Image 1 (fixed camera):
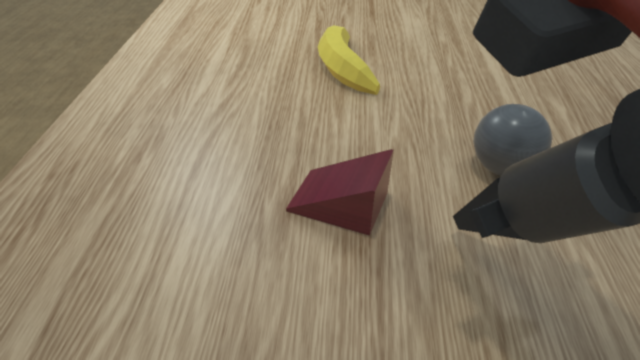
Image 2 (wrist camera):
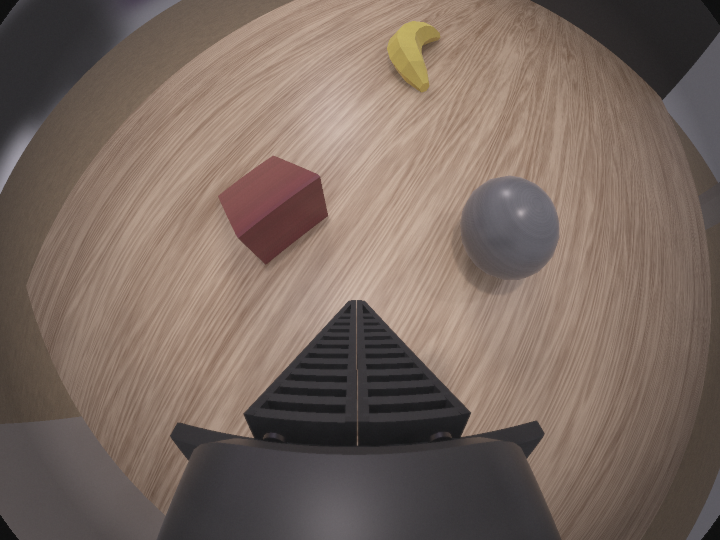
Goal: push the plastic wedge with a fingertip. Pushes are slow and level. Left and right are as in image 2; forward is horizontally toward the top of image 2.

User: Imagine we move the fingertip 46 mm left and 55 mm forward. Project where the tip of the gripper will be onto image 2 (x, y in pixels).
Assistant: (275, 209)

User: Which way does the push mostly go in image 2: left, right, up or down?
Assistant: up

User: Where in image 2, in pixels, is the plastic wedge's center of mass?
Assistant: (270, 203)

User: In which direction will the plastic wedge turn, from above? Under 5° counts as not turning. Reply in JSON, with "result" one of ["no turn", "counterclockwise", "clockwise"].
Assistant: {"result": "no turn"}
